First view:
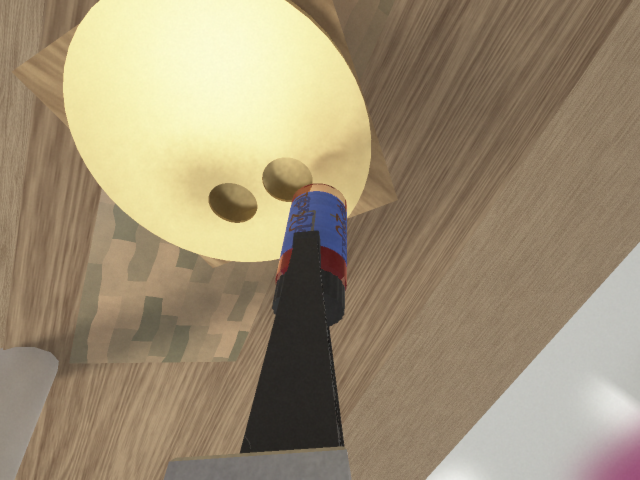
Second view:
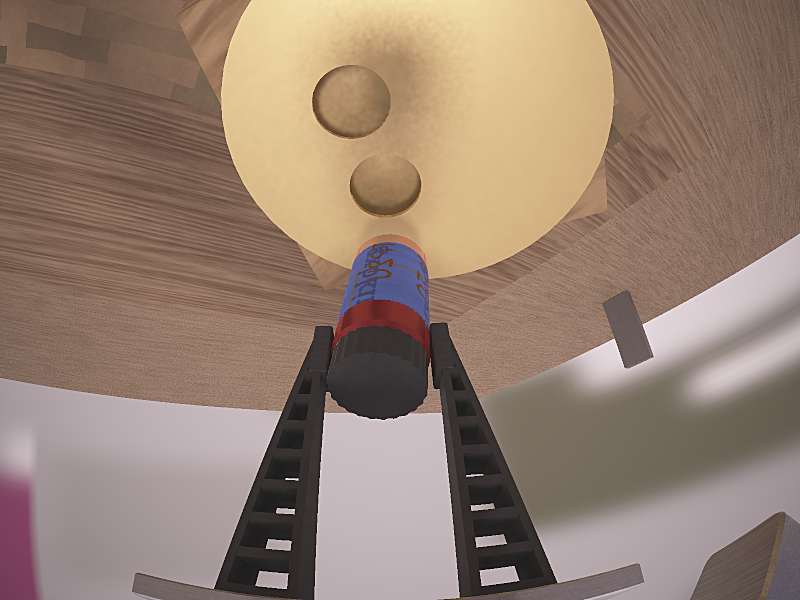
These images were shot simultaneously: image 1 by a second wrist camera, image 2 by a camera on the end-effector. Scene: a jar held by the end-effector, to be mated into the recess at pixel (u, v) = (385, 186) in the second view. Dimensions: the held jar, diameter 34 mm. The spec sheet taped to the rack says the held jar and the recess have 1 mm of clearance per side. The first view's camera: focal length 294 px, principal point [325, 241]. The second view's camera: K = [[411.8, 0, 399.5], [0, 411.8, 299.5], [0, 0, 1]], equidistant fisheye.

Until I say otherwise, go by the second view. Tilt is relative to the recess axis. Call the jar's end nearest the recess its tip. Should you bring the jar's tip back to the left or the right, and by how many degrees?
The left, 4°

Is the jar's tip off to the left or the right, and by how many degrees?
The right, 4°

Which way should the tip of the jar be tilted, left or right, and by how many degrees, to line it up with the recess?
Left, 4 degrees

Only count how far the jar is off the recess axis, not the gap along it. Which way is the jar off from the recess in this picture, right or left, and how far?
Right, 1.7 mm

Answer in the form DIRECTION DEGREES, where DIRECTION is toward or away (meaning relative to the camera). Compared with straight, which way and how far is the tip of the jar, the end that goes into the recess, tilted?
away 5

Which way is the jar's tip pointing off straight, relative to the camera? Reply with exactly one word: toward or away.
away

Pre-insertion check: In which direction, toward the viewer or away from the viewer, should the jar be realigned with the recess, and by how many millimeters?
Toward the viewer, 22.4 mm

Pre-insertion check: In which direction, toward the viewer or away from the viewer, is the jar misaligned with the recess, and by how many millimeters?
Away from the viewer, 22.4 mm
